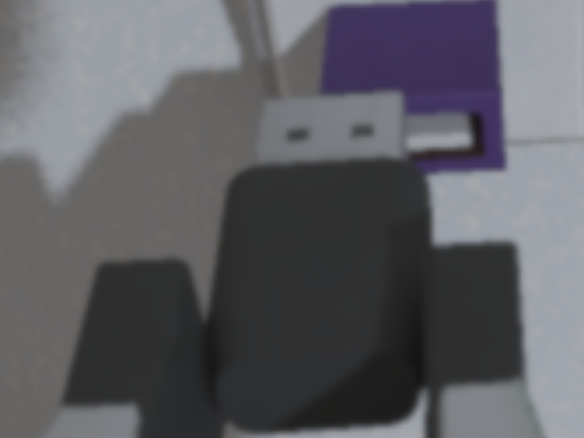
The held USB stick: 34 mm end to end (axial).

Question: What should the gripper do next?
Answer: Shift the held USB stick 0.007 m right and 0.002 m to the far side. Then push it straight in.
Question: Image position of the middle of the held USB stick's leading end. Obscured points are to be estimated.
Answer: (336, 116)
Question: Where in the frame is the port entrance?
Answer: (415, 138)
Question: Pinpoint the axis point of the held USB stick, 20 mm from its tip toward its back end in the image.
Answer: (327, 265)
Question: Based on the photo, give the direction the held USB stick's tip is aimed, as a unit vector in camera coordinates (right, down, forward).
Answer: [-0.08, -0.70, 0.71]
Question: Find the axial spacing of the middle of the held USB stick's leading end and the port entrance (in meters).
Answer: 0.001
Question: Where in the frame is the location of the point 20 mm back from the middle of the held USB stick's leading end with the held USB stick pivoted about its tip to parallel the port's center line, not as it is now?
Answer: (322, 265)
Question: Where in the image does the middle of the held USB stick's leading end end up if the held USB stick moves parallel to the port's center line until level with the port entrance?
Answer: (337, 109)
